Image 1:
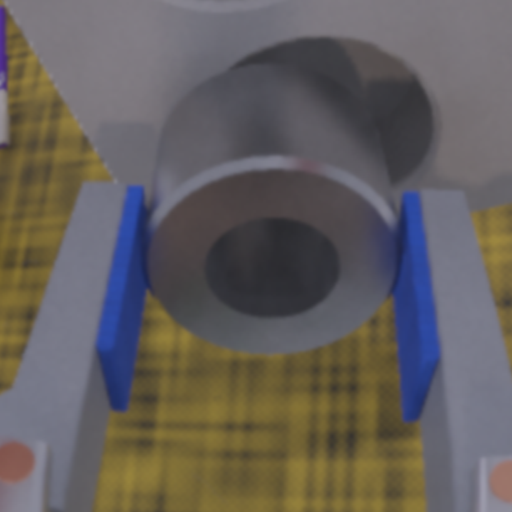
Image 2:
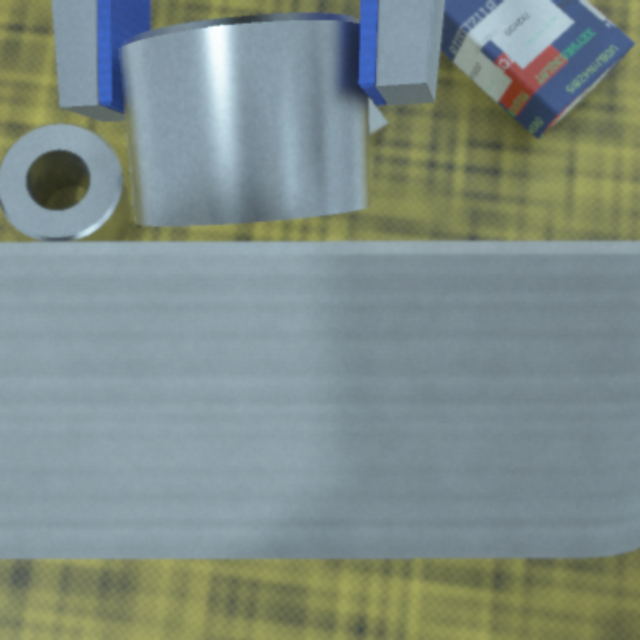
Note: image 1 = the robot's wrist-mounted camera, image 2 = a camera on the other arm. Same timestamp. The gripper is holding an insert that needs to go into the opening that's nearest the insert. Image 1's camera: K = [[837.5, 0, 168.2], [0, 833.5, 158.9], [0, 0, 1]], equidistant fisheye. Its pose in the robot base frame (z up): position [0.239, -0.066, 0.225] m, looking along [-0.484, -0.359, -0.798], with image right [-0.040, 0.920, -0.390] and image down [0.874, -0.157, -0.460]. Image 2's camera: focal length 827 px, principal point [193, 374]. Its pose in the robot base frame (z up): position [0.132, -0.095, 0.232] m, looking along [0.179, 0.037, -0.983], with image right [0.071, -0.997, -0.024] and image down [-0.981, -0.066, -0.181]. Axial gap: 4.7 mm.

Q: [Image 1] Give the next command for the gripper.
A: Tilt the insert's rear end 2° left and 7° to the far side, pivoting on its leading end. Shift the insert 8 mm right and 1 mm to the near side. Then push it straight in.

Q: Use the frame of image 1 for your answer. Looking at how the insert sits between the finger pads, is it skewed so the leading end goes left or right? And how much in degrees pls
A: left, 2°
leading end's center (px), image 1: [269, 163]
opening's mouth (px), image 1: [320, 137]
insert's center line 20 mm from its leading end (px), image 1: [272, 248]
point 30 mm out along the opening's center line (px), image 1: [325, 287]
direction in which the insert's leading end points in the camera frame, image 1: [0.08, -0.56, 0.82]
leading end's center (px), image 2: [251, 212]
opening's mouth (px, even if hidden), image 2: [198, 245]
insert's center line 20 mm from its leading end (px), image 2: [242, 68]
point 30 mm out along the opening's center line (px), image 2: [197, 34]
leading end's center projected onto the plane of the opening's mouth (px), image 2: [251, 245]
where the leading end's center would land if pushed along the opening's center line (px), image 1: [270, 143]
